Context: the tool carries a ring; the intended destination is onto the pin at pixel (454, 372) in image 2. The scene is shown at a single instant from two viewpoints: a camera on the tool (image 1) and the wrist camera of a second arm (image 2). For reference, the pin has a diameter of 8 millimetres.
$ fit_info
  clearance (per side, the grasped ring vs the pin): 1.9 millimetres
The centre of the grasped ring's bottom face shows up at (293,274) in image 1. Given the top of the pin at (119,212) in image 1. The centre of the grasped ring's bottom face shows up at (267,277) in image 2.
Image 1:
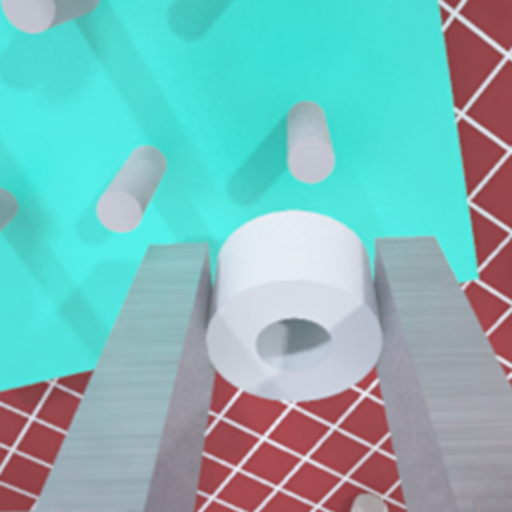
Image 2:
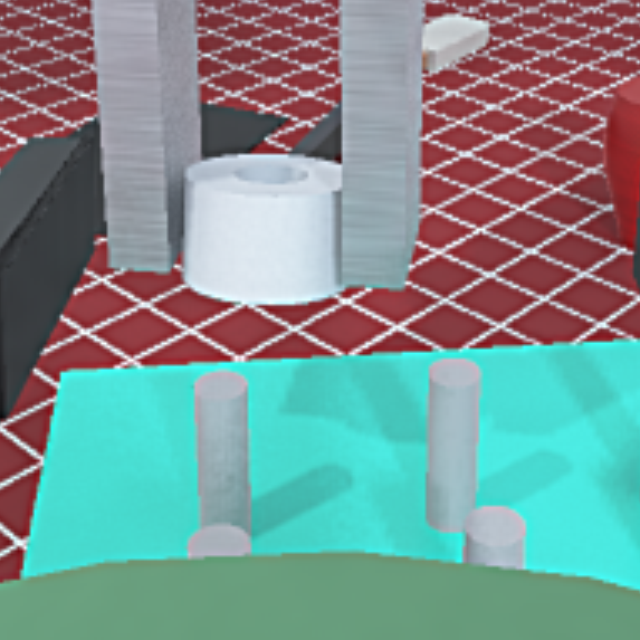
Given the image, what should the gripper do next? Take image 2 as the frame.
Tilt the ring's tail end 2 deg to the left and 11 deg nearer to the camera, pivoting on its leading end. Move the ring 29 mm to the right and 13 mm nearer to the camera. Then slide it straight on.
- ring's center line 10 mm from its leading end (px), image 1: (293,314)
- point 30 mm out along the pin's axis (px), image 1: (68,298)
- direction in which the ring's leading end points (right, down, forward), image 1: [0.00, -0.64, 0.77]
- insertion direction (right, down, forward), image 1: [-0.01, -0.48, 0.88]
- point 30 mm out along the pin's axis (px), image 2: (459,195)
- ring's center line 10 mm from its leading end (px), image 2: (269,216)
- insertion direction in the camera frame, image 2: [-0.02, 0.94, 0.35]
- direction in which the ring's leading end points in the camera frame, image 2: [-0.05, 0.99, 0.16]
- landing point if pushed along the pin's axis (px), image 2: (268,327)
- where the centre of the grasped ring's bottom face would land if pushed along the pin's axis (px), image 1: (292,250)
